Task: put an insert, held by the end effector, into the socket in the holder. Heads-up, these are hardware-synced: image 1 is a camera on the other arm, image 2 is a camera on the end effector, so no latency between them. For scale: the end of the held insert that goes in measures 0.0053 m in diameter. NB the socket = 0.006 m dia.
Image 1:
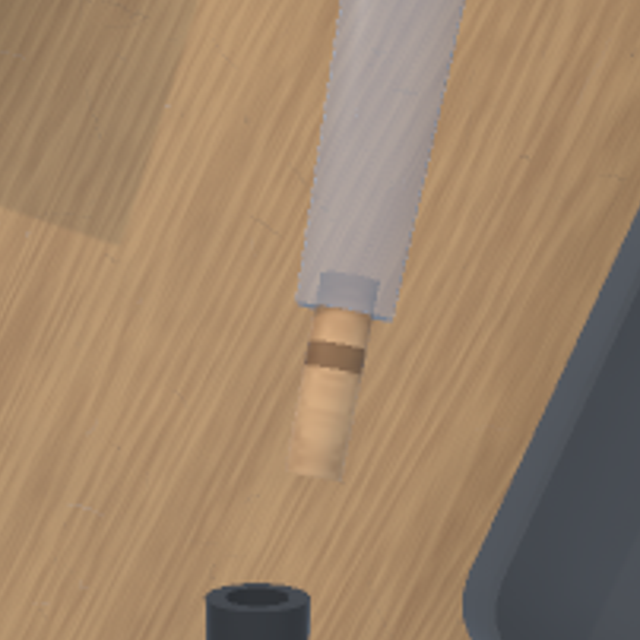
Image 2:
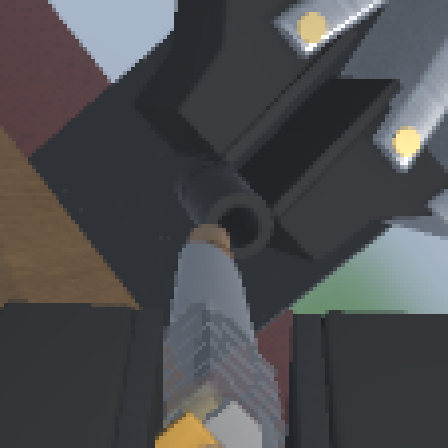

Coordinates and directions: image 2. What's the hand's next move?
Tilt the insert's tail end 10° right and 4° down in the image, pivoting on its leading end. Shift the insert 0.0062 m right and 0.0013 m down in the image. Then push it straight in.
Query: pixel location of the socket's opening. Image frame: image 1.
(257, 596)
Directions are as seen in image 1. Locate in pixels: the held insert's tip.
(313, 475)
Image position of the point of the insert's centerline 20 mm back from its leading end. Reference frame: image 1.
(354, 254)
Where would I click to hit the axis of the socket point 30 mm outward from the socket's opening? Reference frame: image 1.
(259, 251)
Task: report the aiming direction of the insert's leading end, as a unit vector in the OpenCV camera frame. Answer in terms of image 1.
[-0.17, 0.97, 0.16]
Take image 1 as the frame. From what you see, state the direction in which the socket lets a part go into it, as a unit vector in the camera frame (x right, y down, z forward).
[0.00, 0.97, 0.25]
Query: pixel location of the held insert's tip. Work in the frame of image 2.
(209, 243)
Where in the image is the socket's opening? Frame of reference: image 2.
(239, 226)
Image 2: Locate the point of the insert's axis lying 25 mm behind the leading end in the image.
(212, 296)
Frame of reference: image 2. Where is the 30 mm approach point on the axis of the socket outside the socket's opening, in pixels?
(295, 299)
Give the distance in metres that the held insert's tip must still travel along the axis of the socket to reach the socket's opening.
0.0105 m
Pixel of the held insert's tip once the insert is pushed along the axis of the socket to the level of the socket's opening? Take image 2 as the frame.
(194, 220)
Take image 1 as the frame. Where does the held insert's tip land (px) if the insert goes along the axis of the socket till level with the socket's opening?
(311, 585)
